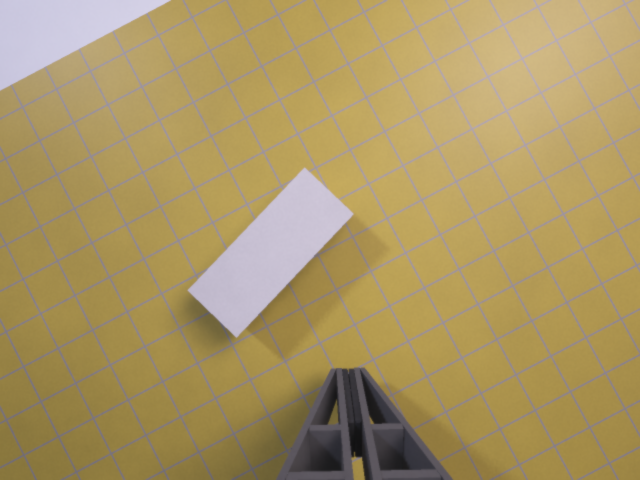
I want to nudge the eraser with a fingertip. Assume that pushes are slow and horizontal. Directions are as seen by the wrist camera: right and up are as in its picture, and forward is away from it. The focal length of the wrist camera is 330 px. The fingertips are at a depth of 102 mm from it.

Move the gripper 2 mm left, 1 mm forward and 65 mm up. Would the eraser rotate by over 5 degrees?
Yes

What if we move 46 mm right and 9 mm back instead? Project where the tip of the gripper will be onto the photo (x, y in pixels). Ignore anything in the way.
(516, 398)

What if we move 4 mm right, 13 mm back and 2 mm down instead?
(366, 410)
